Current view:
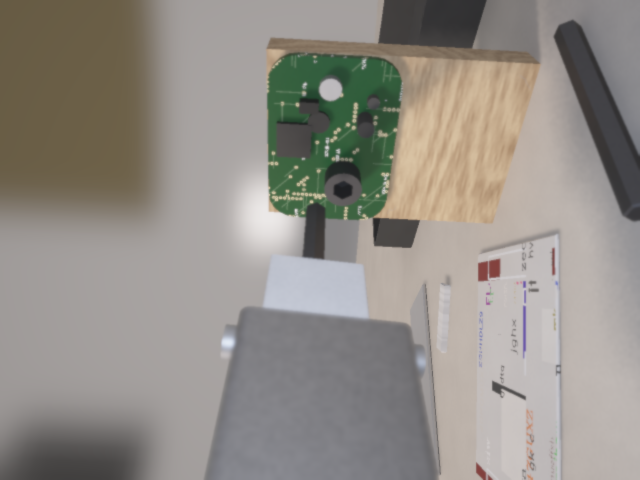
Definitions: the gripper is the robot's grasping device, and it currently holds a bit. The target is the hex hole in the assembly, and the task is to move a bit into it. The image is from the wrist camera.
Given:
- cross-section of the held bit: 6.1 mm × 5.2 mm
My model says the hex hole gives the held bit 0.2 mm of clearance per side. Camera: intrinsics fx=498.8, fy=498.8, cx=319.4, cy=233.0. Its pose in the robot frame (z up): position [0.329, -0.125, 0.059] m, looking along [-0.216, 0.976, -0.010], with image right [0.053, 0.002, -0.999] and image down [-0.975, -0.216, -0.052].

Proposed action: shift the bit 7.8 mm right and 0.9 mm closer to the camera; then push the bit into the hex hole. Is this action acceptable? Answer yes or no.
No. Tilt the bit's tail end 2° farther from the camera, pivoting on its tip. Twist it 5° counterclockwise, as seen from its tail end. Then make that move, and guide it straight in.

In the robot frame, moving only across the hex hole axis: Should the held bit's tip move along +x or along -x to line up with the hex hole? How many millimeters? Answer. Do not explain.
+x, 1.2 mm

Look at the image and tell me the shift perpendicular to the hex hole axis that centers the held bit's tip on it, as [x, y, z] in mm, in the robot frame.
[1.2, -0.5, -7.7]

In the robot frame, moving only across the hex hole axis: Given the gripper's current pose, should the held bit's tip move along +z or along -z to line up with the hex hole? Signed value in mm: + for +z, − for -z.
-7.7

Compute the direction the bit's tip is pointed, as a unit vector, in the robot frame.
[0.36, 0.93, 0.00]

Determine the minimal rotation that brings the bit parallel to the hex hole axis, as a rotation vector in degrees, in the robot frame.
[0, 0, -2]
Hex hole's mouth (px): (343,190)
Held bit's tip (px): (315,210)
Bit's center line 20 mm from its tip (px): (313,252)
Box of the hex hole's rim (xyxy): [333, 181, 352, 199]
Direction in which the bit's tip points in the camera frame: [0.02, -0.55, 0.83]
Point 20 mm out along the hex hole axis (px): (344,229)
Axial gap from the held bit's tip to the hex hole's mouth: 9.9 mm
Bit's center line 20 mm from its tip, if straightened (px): (313,254)
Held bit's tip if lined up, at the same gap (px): (343,208)
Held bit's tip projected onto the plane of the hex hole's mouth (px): (316,192)
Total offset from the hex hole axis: 7.8 mm
